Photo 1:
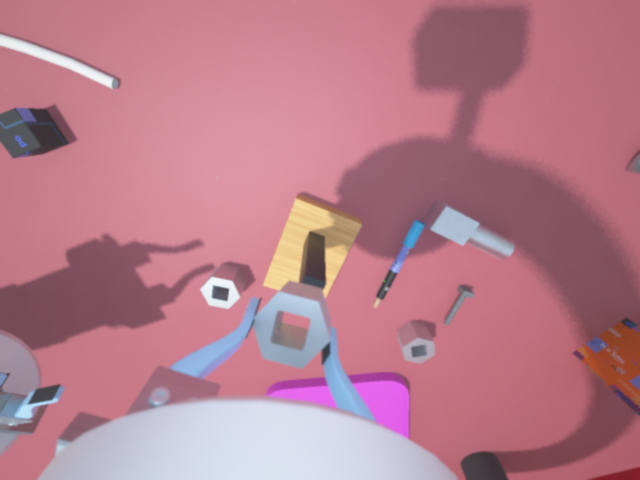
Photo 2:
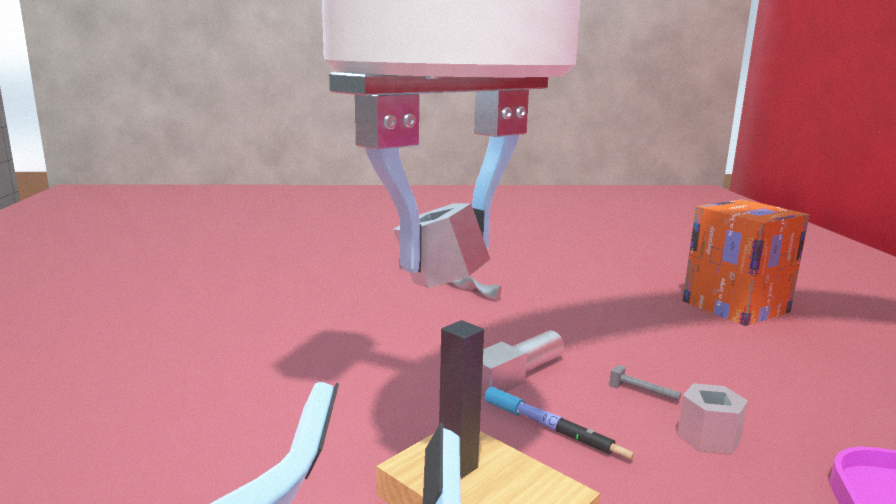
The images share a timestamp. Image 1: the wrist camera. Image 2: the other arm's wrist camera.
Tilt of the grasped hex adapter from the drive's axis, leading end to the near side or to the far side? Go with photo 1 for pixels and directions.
far side

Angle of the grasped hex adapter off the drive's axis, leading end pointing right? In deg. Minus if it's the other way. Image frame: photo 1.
+5

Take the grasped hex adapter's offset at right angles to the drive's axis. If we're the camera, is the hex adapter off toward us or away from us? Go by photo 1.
toward us

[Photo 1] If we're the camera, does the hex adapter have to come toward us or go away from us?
away from us

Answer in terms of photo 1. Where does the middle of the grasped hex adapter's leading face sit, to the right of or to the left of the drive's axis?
left

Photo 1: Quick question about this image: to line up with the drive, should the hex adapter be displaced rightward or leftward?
It should be displaced rightward.

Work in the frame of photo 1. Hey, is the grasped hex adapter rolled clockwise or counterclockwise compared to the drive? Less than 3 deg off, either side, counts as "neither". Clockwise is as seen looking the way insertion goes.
counterclockwise

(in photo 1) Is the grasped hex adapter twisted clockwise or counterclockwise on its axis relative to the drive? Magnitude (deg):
9 deg counterclockwise
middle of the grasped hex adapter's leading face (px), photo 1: (298, 312)
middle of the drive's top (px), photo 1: (311, 288)
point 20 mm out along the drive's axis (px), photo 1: (310, 311)
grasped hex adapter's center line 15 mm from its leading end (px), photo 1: (293, 323)
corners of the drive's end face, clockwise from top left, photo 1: (304, 274), (327, 282), (318, 300), (296, 293)
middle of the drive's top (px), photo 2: (462, 328)
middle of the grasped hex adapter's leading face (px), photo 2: (451, 272)
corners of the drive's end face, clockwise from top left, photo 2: (440, 328), (461, 319), (485, 329), (464, 338)
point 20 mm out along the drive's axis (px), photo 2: (464, 281)
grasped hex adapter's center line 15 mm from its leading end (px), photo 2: (438, 235)
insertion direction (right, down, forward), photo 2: [-0.02, 0.95, 0.30]
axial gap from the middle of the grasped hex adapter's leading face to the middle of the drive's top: 24.9 mm
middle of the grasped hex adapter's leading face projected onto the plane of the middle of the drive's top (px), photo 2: (450, 332)
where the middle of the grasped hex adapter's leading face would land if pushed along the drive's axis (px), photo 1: (302, 282)

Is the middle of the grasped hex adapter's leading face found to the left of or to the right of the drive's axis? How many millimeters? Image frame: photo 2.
4.9 mm left

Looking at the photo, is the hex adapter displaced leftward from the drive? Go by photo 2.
Yes
